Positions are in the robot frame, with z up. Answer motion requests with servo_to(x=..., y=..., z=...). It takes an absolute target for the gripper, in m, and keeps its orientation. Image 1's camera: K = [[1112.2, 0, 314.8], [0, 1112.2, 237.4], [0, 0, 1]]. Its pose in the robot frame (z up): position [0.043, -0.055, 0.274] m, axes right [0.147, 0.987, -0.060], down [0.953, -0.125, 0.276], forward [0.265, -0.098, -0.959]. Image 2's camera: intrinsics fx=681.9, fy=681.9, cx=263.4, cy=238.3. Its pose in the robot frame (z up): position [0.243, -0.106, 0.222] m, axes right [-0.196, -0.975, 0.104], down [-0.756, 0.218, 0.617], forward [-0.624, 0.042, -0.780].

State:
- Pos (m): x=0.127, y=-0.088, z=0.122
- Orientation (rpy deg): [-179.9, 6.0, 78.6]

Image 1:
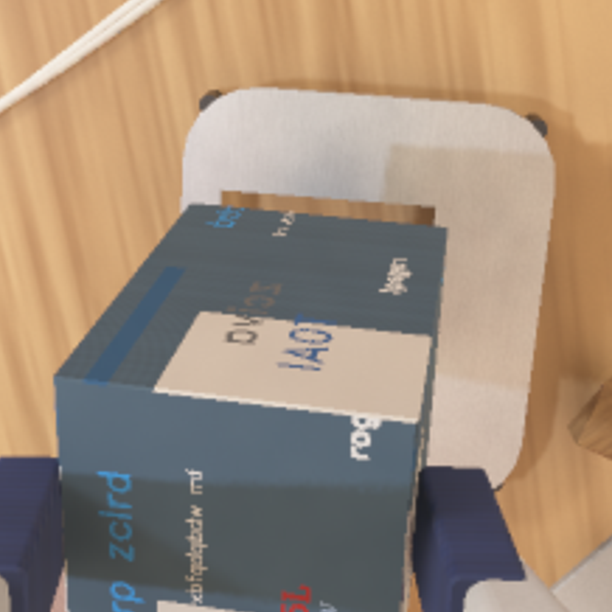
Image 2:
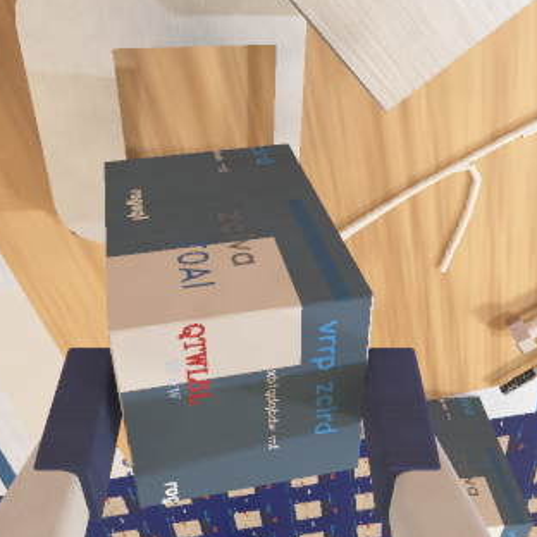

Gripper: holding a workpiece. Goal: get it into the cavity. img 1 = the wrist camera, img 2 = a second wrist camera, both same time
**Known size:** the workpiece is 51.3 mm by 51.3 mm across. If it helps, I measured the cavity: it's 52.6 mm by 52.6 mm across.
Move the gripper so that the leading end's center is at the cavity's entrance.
servo_to(x=0.137, y=-0.091, z=0.073)

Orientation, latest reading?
[-179.9, 6.0, 78.6]

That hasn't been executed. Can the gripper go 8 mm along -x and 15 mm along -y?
servo_to(x=0.119, y=-0.103, z=0.122)
